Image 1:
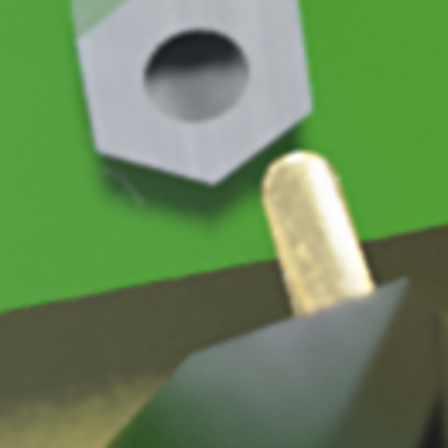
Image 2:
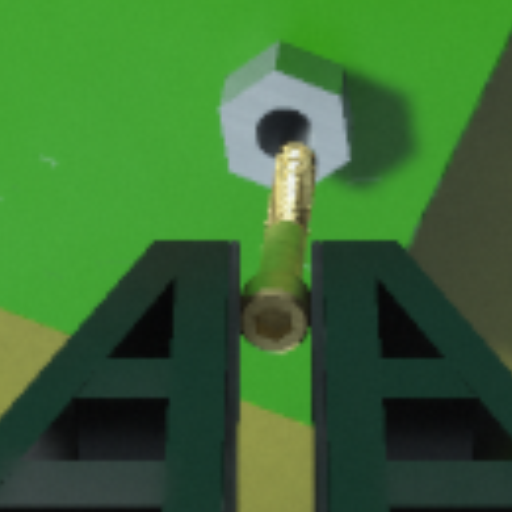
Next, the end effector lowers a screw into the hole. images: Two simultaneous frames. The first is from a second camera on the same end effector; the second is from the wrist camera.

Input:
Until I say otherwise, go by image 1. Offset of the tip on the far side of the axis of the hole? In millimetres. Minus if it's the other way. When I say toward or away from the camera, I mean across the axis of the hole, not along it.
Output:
1

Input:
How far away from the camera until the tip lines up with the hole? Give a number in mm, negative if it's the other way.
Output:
-1

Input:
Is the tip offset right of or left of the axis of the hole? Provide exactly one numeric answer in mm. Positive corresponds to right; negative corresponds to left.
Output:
3

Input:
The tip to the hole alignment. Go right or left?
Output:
Left
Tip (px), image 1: [299, 185]
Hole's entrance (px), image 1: [196, 75]
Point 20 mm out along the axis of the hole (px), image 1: [259, 342]
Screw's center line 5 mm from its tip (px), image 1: [319, 253]
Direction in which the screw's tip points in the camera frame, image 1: [-0.19, -0.39, 0.90]
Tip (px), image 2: [297, 160]
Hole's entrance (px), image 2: [284, 134]
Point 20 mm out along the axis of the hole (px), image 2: [263, 263]
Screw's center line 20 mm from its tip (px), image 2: [276, 302]
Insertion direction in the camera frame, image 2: [0.08, -0.39, 0.92]
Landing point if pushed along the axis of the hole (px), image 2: [305, 104]
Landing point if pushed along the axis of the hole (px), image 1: [267, 73]
